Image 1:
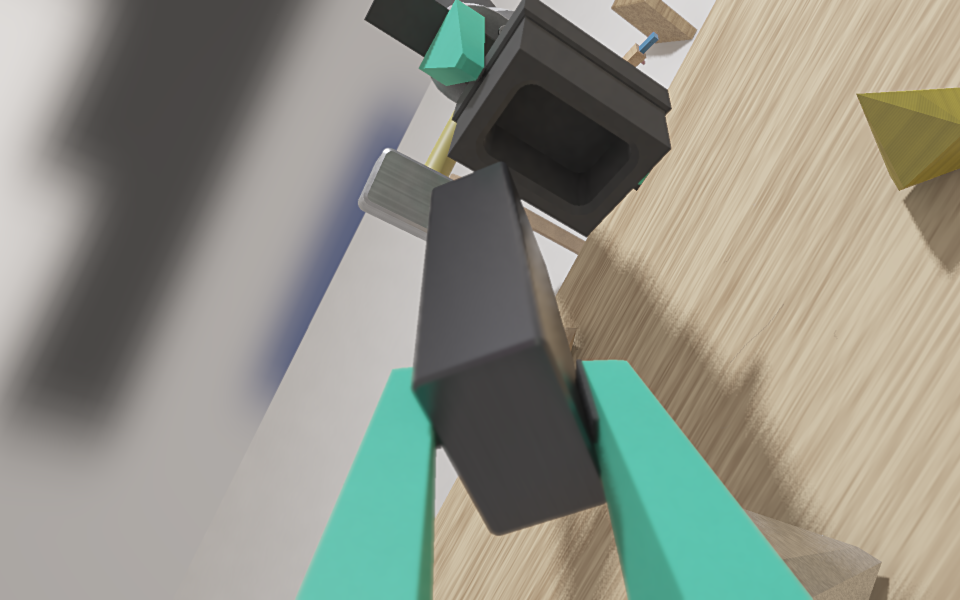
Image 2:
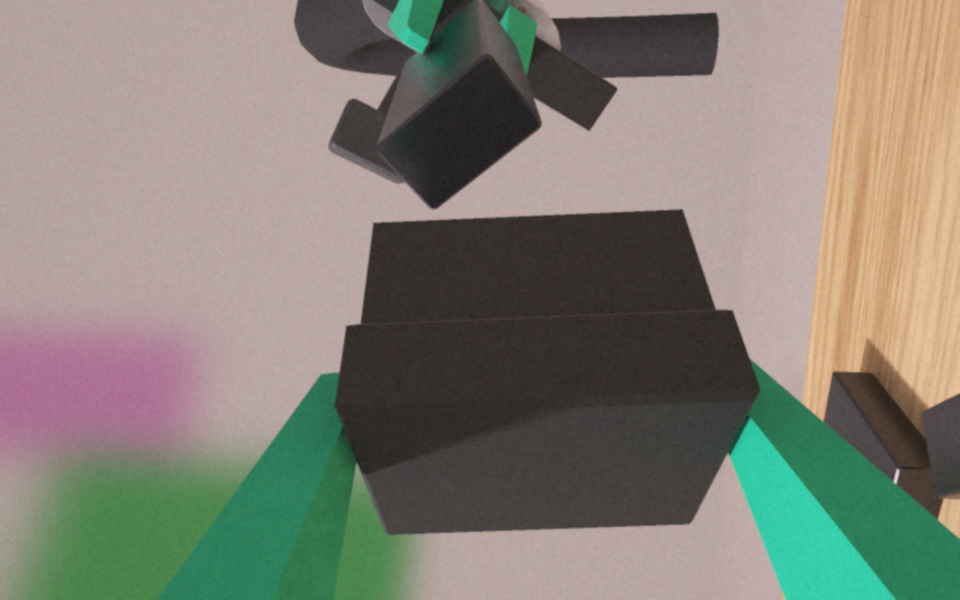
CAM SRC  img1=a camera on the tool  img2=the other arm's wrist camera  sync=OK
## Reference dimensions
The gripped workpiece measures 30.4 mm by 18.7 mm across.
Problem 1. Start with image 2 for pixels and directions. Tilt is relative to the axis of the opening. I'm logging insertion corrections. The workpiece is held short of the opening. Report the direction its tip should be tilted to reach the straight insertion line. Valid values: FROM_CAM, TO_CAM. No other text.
FROM_CAM
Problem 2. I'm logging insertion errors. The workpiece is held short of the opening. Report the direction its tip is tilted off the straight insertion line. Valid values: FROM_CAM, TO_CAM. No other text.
TO_CAM
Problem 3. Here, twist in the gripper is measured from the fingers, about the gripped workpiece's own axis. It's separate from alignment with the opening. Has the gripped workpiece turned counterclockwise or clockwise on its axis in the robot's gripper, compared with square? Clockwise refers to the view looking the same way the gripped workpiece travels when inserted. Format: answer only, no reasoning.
counterclockwise
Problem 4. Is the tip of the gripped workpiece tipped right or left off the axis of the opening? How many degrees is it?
right, 1 degree
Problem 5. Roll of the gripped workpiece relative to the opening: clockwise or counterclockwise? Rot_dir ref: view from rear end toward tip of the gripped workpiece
clockwise
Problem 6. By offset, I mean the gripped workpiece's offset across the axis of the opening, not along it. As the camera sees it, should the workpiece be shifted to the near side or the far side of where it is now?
the far side
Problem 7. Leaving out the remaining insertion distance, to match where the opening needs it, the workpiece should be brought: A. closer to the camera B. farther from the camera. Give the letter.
B
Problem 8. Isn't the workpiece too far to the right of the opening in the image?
No
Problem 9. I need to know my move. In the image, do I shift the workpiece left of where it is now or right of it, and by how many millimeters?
Right of it, 11.6 mm
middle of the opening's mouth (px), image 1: [556, 152]
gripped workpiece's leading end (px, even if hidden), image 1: [490, 231]
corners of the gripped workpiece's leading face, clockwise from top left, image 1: [432, 190], [503, 162], [545, 269], [479, 293]
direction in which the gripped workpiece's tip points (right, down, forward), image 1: [-0.03, -0.47, 0.88]
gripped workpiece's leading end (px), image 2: [458, 137]
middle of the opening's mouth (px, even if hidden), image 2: [525, 293]
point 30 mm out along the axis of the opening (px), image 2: [516, 185]
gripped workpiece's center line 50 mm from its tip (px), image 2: [459, 77]
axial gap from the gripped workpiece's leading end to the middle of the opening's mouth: 35.5 mm
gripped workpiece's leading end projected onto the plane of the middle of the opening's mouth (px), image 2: [457, 262]
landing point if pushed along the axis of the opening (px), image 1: [504, 153]
